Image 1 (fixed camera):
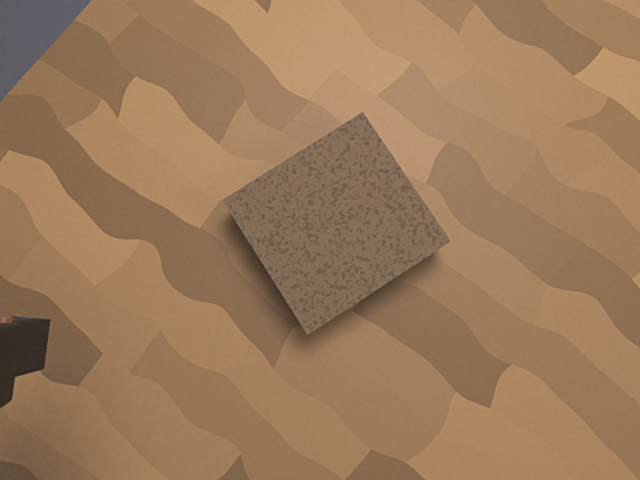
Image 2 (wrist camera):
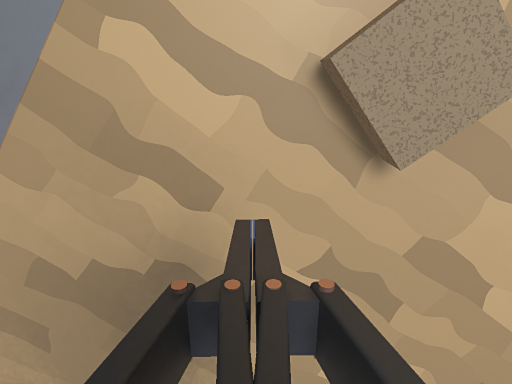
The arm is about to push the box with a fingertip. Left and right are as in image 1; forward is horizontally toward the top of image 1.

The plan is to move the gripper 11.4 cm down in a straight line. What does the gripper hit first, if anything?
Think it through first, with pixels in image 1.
Path of the gripper's tip: (28, 342) to (133, 327)
Height above the table: 12.9 cm to 1.5 cm
Nothing is in the way.
Answer: Nothing
